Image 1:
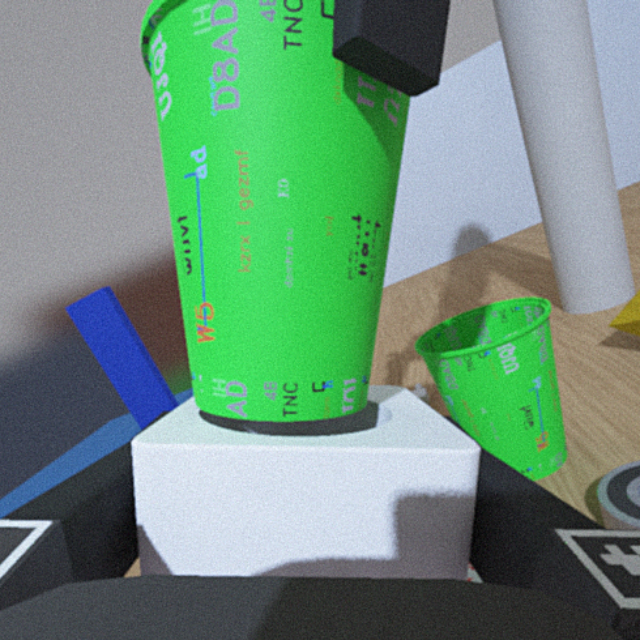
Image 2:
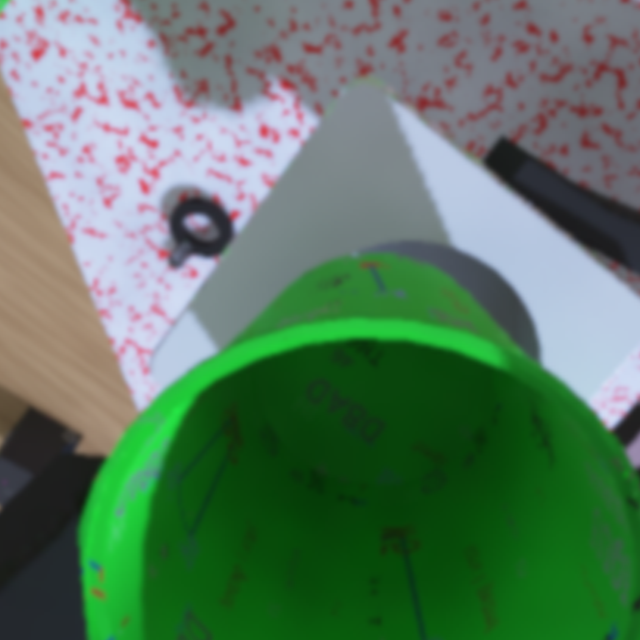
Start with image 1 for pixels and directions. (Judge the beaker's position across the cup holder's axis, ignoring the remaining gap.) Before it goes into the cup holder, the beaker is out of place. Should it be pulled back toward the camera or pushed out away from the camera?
Pulled back
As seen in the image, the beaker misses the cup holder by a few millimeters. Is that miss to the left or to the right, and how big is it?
To the left, 4.0 mm
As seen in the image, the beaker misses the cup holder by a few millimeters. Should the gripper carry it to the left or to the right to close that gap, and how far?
To the right, 4.0 mm
